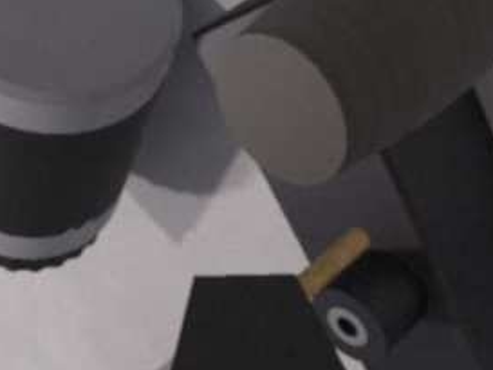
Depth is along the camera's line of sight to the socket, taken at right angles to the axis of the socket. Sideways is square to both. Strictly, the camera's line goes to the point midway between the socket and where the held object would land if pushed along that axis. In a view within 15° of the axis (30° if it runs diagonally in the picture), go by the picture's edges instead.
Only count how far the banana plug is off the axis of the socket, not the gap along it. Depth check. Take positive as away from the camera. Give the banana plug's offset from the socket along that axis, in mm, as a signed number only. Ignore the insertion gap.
-24.1
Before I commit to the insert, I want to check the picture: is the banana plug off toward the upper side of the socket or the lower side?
It's off toward the upper side in the picture.
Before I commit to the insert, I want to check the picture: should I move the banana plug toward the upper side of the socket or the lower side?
Move it toward the lower side in the picture.
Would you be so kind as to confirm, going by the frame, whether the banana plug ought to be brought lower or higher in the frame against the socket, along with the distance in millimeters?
Lower, 9.6 mm
